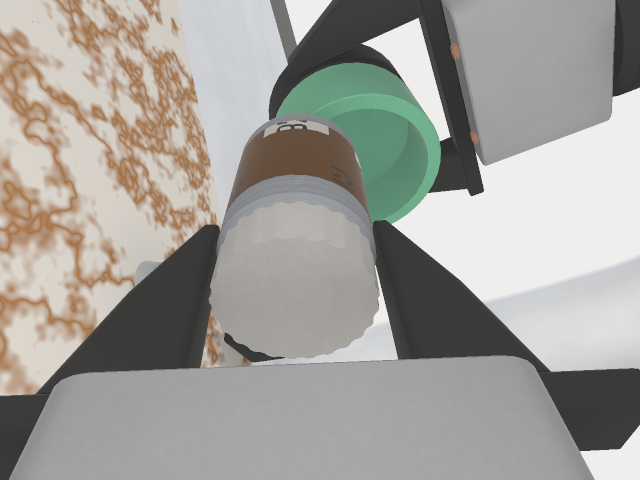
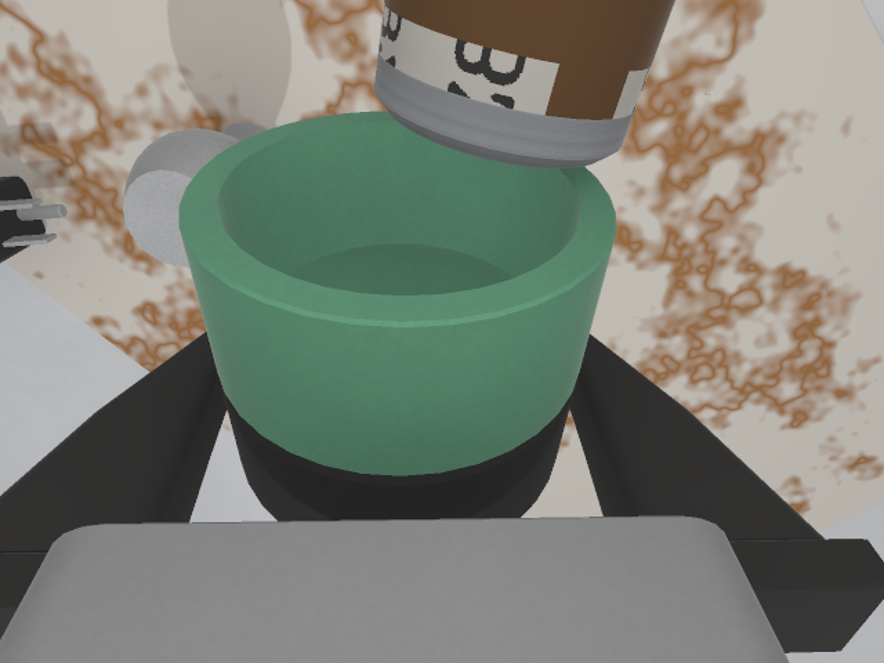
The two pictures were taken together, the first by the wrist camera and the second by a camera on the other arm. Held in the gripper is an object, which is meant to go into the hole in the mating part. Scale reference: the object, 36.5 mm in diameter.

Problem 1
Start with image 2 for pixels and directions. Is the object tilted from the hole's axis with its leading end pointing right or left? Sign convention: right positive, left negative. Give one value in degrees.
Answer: -8
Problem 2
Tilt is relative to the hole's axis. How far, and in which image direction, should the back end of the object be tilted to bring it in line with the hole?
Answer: 8° to the left
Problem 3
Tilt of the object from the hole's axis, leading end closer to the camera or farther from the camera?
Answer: Closer
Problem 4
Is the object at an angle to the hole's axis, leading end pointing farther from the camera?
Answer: No
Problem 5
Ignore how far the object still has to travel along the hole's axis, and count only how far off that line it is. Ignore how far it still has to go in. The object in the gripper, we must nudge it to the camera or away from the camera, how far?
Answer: To the camera, 17 mm.
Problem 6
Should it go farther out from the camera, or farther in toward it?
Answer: Farther in toward the camera, 17 mm.
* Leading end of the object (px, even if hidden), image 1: (300, 167)
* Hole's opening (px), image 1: (360, 173)
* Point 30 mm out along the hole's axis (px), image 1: (382, 234)
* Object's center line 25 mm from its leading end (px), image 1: (298, 212)
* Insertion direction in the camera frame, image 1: [-0.14, -0.67, 0.73]
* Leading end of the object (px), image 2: (495, 123)
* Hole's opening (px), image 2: (402, 189)
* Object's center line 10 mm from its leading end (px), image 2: (513, 51)
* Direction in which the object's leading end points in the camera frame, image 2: [-0.19, 0.80, 0.57]
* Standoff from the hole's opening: 3 mm
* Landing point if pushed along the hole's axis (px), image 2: (493, 142)
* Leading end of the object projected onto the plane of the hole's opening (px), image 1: (299, 162)
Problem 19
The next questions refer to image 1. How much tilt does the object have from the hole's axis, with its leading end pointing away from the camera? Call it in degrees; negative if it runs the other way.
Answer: 8
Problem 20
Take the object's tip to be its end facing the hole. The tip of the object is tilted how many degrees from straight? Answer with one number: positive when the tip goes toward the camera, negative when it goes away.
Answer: -8°
